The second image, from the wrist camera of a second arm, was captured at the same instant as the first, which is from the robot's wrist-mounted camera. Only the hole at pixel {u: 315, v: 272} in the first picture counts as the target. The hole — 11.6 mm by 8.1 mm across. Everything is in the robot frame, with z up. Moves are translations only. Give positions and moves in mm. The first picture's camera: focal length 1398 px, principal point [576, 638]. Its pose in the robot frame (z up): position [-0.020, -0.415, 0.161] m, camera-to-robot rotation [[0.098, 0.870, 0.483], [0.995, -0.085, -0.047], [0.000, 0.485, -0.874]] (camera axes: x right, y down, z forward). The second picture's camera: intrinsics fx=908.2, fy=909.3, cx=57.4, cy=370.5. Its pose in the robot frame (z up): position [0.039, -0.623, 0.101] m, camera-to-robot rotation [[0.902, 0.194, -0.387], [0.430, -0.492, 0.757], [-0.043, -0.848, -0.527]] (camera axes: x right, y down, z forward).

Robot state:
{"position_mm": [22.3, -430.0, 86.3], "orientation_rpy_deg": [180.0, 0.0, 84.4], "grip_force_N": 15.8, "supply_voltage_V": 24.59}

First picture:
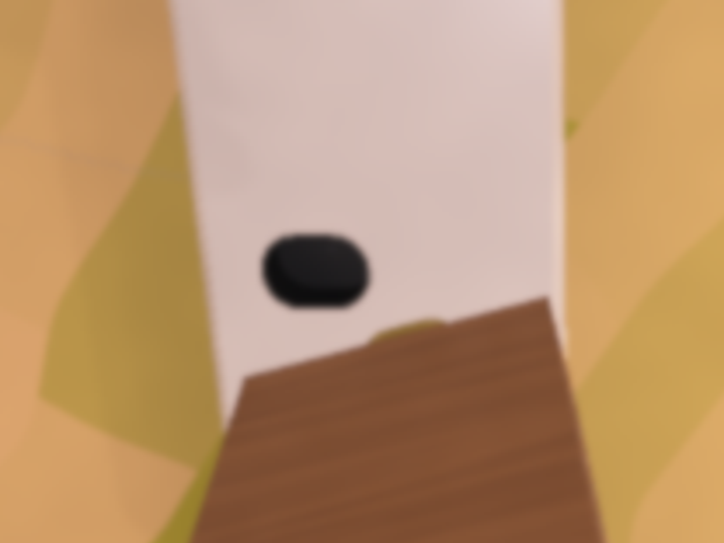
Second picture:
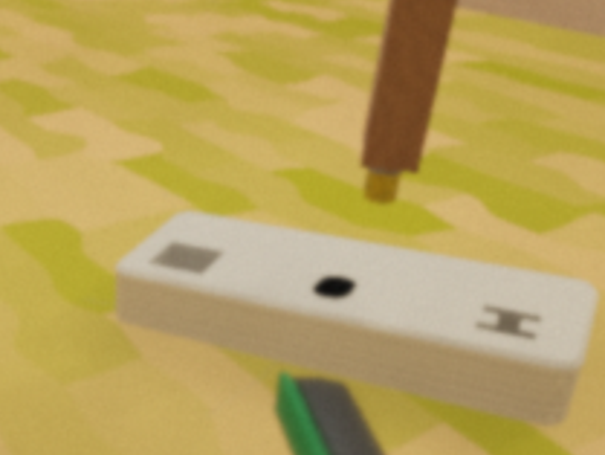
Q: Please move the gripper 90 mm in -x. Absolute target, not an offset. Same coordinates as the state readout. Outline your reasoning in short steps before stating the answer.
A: Now at [22.3, -430.0, 86.3]
Move by [-90.0, 0.0, 0.0]
x: 22.3 - 90.0 = -67.7
y: -430.0 + 0.0 = -430.0
z: 86.3 + 0.0 = 86.3
Answer: [-67.7, -430.0, 86.3]

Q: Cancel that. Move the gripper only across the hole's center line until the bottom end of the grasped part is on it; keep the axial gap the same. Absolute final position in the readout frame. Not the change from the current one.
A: [17.4, -441.4, 86.3]
